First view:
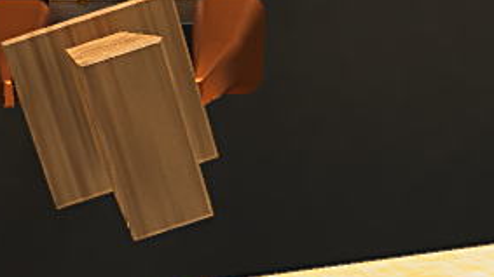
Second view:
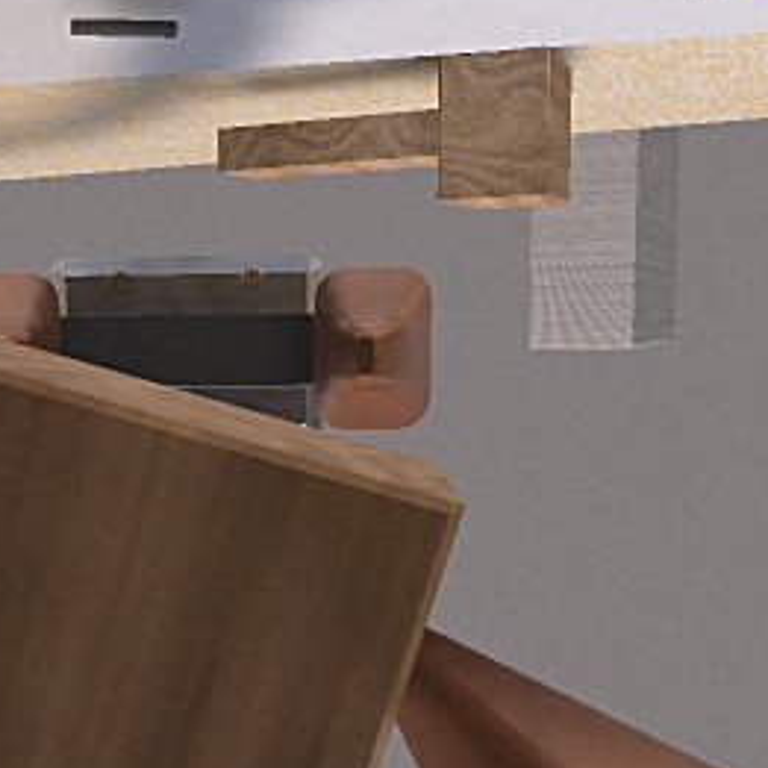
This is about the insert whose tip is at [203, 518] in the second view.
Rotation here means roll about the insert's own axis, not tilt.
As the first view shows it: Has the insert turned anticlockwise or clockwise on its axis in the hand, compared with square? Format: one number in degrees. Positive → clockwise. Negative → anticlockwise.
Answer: -16

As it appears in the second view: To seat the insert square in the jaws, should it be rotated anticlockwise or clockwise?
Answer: anticlockwise
